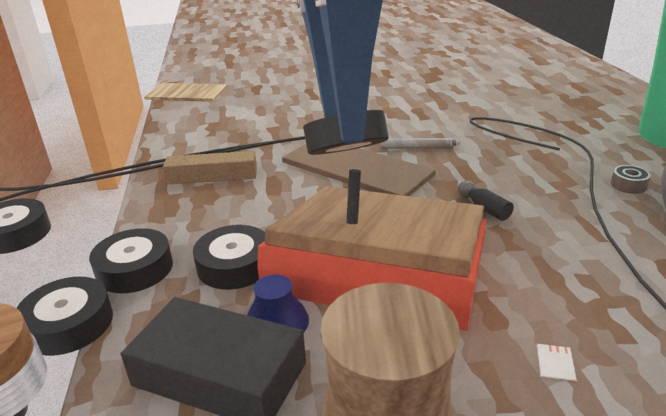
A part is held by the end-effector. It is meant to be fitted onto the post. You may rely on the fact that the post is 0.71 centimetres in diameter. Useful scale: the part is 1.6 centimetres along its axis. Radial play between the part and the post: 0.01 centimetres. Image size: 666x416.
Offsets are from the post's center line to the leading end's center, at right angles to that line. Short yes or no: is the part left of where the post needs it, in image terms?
Yes
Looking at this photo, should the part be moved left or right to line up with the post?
It should be moved right.
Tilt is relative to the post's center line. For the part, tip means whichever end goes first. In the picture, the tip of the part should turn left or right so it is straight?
left
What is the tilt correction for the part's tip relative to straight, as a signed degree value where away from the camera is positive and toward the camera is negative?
+15°
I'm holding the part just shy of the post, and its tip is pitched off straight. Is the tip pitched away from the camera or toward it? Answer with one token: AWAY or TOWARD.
TOWARD
